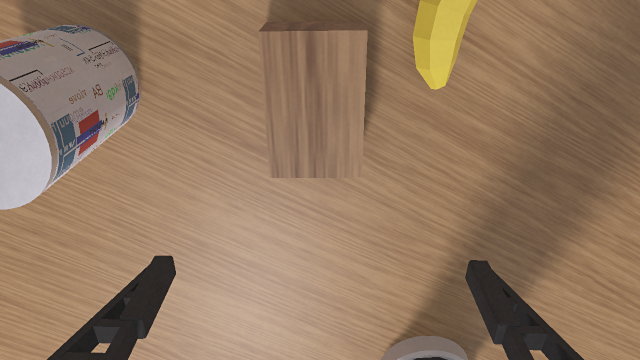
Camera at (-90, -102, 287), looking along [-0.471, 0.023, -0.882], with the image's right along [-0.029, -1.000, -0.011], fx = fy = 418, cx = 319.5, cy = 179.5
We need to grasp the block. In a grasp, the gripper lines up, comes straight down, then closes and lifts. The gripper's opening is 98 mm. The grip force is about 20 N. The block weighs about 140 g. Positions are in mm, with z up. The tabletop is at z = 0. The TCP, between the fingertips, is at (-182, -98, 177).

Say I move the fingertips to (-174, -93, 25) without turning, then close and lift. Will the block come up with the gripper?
Yes.

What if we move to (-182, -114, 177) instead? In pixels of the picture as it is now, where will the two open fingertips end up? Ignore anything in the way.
(221, 263) and (514, 268)

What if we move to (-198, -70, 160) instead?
(125, 269) and (375, 273)
